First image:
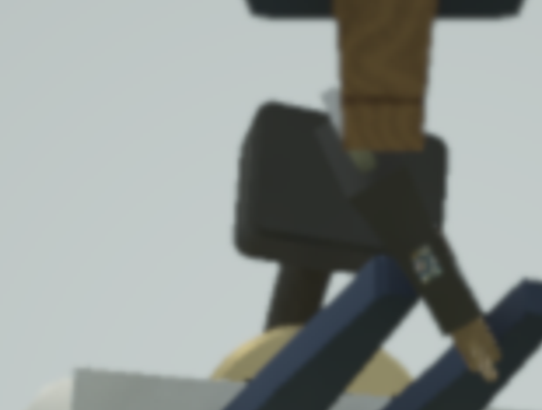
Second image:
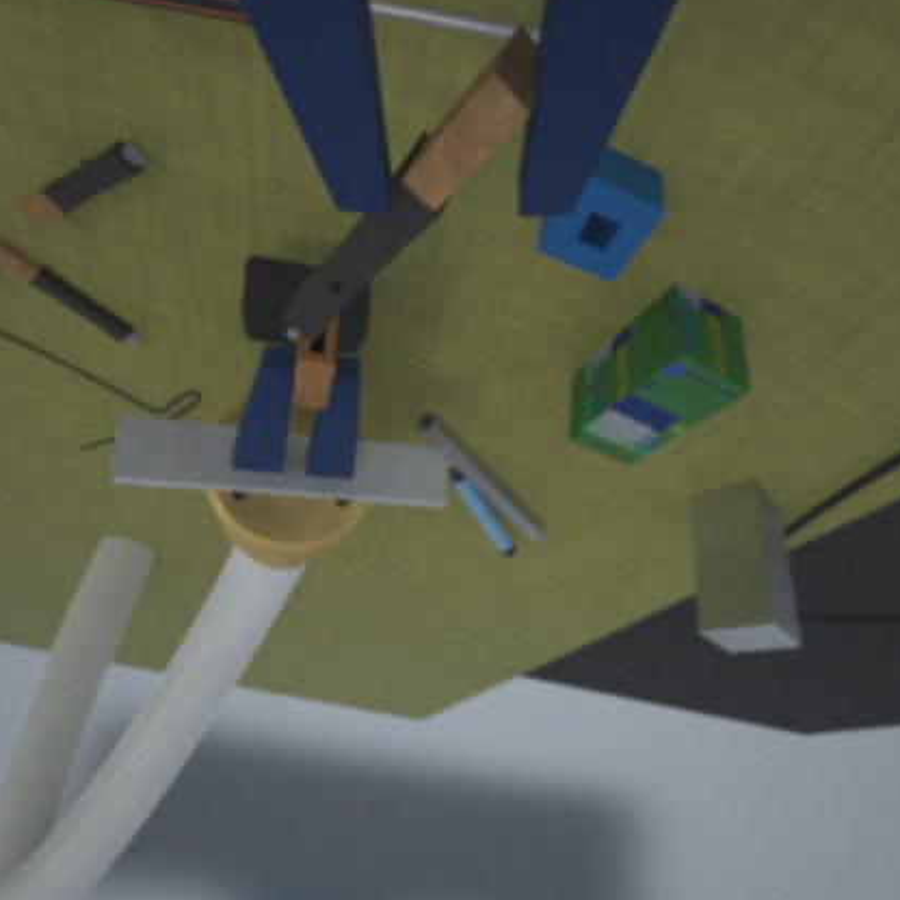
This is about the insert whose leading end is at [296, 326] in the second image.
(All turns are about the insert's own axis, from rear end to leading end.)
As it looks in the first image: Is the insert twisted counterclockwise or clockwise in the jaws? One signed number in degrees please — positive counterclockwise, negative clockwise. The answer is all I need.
24

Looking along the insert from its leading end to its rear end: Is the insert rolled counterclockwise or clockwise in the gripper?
counterclockwise

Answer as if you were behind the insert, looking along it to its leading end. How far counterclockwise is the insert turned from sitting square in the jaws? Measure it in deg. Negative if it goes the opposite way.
-24
